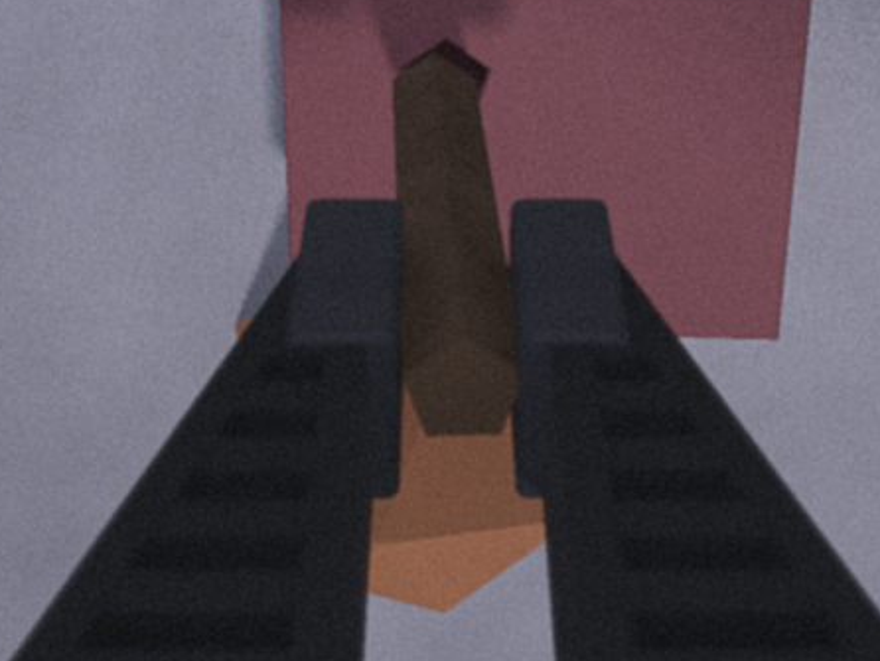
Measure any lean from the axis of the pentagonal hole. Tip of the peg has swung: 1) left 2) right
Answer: 1
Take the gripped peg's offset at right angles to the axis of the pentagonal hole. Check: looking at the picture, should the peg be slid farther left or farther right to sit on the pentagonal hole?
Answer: Farther right
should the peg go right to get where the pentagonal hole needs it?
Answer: yes
